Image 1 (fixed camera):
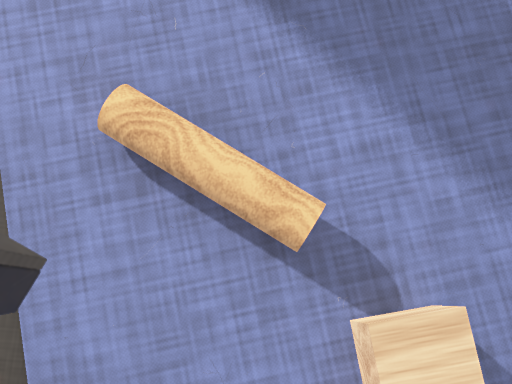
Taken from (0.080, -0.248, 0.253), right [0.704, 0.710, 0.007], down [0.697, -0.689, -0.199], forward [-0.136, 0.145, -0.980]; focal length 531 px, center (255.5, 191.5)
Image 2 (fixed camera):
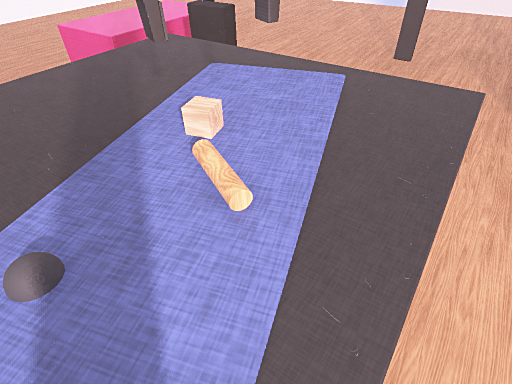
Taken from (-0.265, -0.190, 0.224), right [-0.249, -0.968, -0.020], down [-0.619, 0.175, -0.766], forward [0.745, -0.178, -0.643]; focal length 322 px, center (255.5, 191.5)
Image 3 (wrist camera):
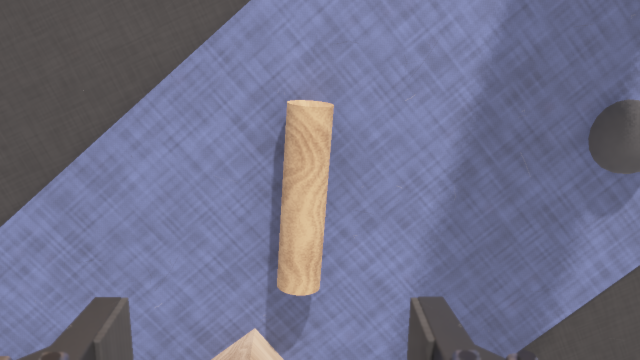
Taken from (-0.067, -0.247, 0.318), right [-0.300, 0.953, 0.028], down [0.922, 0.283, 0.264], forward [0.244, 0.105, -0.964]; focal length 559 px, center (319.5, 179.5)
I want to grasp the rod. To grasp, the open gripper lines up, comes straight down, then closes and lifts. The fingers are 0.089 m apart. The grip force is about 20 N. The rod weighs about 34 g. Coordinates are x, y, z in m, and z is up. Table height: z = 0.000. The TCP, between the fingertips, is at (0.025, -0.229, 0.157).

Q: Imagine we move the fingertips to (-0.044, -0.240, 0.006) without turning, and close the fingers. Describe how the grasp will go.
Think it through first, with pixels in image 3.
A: Open fingertips: (220, 70) and (382, 72)
Their height above the table: 0.006 m
Way in: clear.
Between the pads: nothing. They close 0.005 m to the side of it.
Answer: The fingers miss it, and close on air.

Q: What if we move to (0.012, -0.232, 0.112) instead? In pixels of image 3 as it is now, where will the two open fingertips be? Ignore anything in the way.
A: (164, 237) and (391, 238)

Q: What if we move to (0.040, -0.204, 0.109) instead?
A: (218, 315) and (432, 315)

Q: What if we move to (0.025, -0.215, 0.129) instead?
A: (189, 299) and (429, 299)
